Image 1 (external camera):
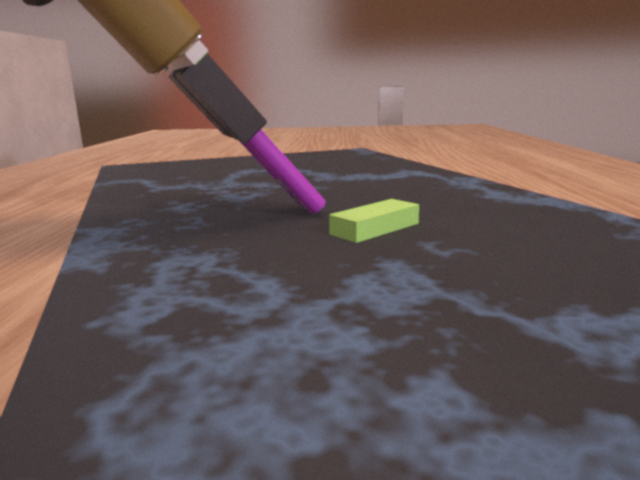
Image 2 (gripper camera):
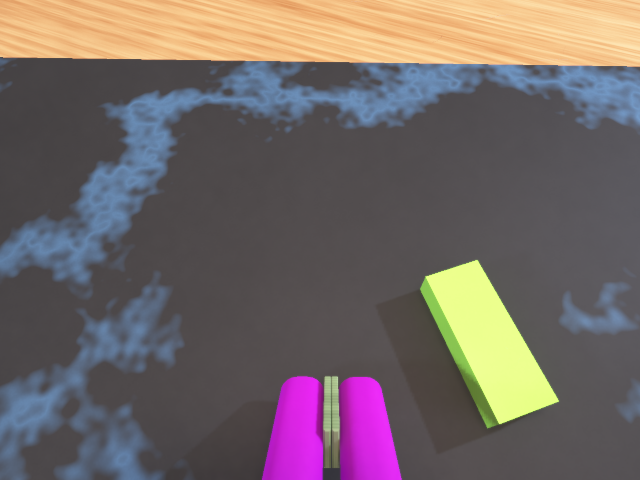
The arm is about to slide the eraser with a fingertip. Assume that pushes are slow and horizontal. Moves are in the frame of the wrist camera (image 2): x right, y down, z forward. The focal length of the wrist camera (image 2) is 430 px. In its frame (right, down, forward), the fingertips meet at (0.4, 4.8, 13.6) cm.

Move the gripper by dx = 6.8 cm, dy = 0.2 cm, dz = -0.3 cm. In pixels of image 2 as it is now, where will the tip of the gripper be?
(550, 404)

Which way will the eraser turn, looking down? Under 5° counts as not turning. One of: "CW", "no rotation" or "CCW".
CCW

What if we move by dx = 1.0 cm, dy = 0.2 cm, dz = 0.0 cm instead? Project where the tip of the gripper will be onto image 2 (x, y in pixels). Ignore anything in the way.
(362, 399)
